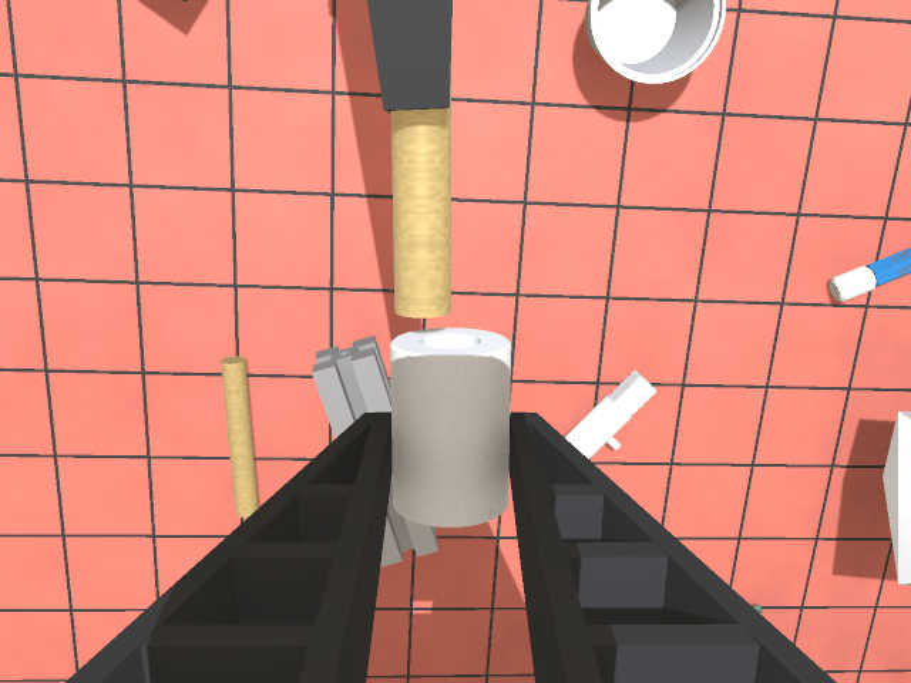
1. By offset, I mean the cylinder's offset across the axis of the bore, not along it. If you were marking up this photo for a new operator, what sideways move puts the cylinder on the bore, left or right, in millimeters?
Right, 3.8 mm
